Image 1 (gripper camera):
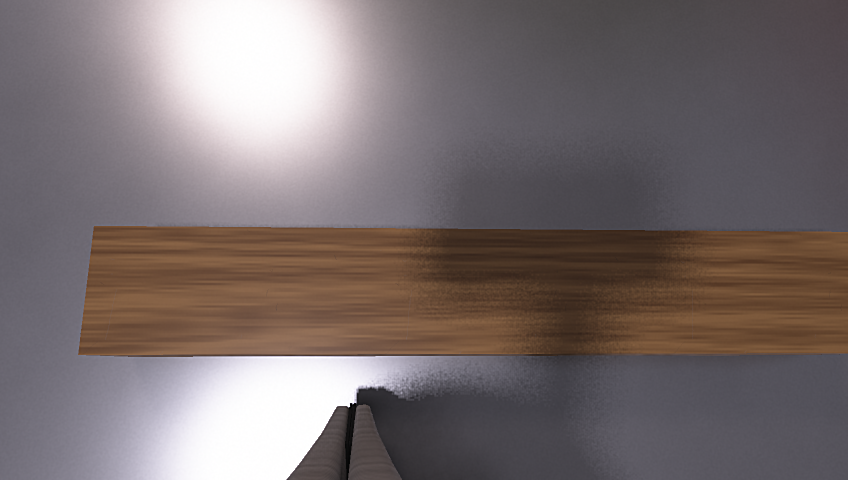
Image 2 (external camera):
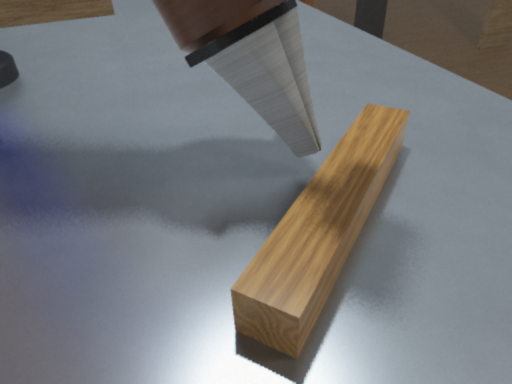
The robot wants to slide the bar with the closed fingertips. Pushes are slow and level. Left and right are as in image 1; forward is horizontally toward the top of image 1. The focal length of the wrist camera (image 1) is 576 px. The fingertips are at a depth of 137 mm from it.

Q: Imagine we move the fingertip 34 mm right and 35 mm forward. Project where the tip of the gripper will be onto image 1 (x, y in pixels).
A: (490, 286)

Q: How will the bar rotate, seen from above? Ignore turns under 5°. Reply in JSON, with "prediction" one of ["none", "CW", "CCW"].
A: {"prediction": "CW"}
